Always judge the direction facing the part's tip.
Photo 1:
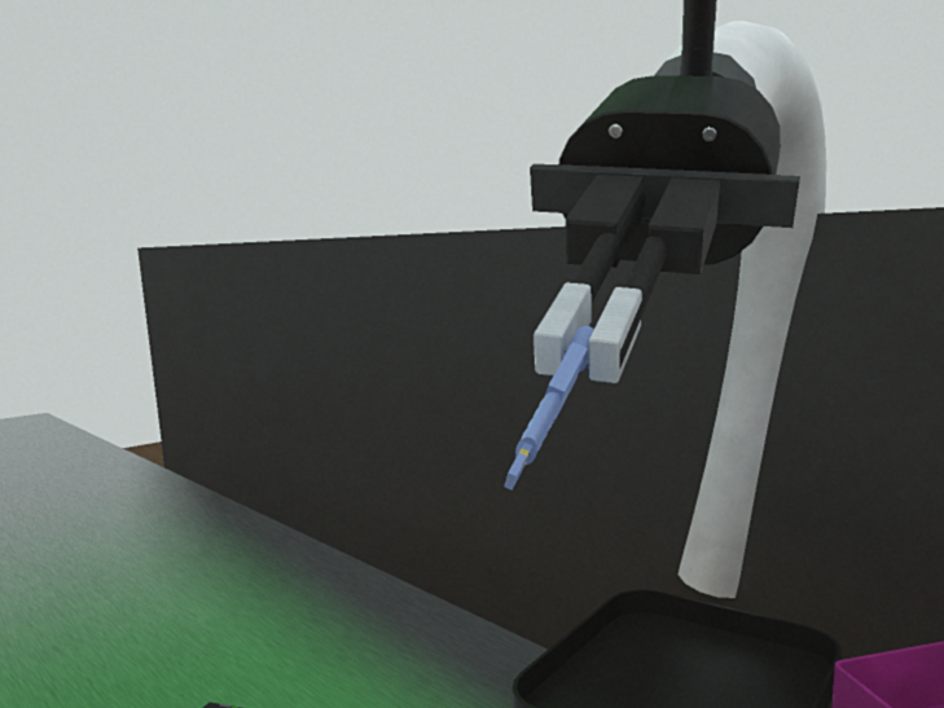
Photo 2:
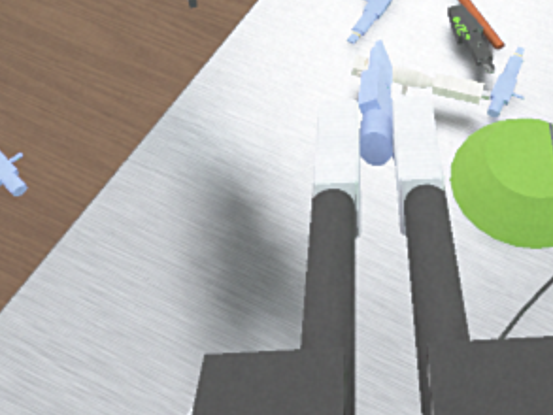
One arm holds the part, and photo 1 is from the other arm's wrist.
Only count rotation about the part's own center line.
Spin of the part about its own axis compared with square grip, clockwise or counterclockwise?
clockwise
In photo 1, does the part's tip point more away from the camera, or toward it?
toward
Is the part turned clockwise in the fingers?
yes
